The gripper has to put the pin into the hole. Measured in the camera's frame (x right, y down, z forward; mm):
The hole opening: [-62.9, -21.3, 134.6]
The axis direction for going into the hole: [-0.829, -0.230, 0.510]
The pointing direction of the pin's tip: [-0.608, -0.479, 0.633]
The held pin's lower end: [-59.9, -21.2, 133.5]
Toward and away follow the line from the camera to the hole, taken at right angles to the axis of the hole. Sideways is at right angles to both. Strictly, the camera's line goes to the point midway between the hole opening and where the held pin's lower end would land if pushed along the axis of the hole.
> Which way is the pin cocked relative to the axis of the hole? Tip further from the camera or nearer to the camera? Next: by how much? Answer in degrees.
further, 12°
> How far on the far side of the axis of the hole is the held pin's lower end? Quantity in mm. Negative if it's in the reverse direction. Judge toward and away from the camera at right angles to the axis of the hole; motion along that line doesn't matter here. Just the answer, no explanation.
0.6
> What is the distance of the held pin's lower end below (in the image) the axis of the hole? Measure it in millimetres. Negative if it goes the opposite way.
-0.6
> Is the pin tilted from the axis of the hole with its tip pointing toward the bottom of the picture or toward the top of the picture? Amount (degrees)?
up, 17°
